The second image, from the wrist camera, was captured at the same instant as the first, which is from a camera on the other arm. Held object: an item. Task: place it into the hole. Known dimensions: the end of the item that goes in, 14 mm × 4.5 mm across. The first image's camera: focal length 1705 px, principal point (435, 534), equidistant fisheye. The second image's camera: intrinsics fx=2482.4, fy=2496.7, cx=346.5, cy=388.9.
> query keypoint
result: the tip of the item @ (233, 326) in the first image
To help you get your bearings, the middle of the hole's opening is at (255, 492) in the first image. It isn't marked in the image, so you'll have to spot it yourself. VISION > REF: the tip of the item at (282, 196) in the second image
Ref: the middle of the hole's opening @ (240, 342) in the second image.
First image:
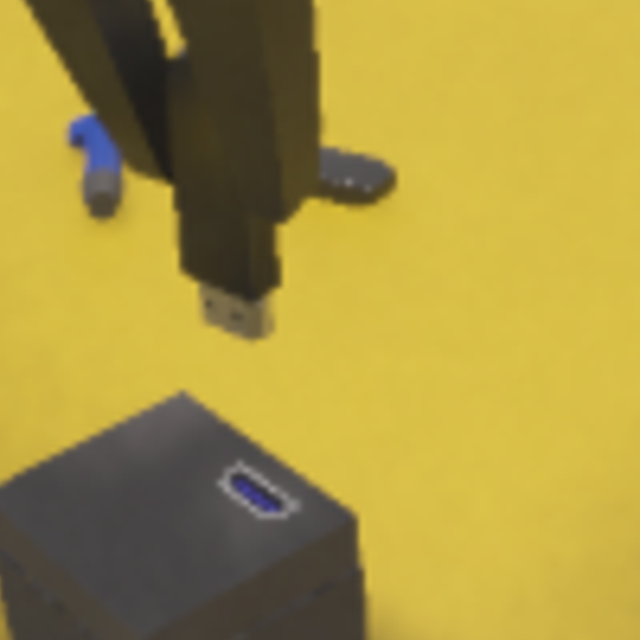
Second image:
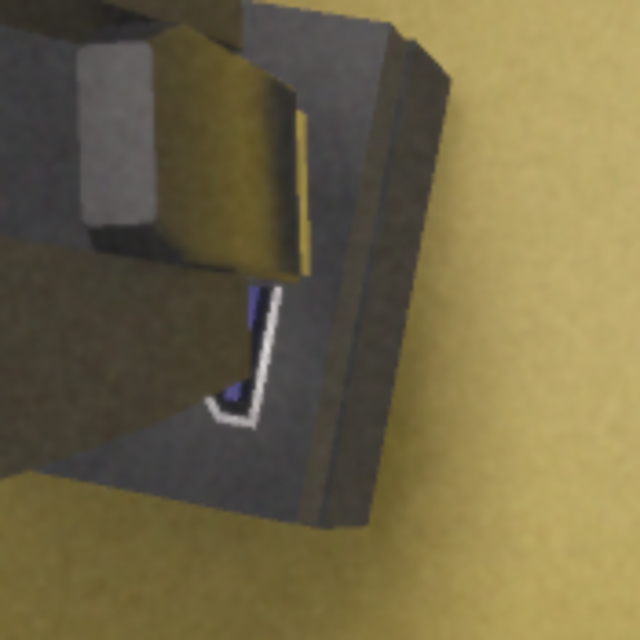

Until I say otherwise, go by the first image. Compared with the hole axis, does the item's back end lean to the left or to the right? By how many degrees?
right, 1°
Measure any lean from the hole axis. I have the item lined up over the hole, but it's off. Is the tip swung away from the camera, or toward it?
Away from the camera.
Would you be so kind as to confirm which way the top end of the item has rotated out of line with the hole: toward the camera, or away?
Toward
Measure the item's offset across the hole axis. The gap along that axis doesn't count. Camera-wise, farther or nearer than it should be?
Farther
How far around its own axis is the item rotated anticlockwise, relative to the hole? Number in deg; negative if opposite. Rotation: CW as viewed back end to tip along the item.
+12
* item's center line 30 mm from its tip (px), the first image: (222, 167)
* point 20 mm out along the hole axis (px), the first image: (246, 395)
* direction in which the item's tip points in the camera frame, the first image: [-0.01, 0.75, 0.66]
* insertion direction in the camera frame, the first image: [0.01, 0.76, 0.64]
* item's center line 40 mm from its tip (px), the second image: (155, 148)
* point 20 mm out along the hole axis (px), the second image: (186, 328)
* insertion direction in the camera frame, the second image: [0.19, 0.04, 0.98]
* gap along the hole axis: 2.4 cm
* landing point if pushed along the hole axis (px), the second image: (337, 225)
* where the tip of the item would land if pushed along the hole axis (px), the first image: (244, 441)
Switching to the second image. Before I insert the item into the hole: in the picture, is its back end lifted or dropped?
Dropped
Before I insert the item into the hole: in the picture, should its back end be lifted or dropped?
Lifted
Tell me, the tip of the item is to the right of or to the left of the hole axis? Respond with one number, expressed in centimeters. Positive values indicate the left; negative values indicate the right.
-1.0
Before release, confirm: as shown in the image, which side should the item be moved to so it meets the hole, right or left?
Left
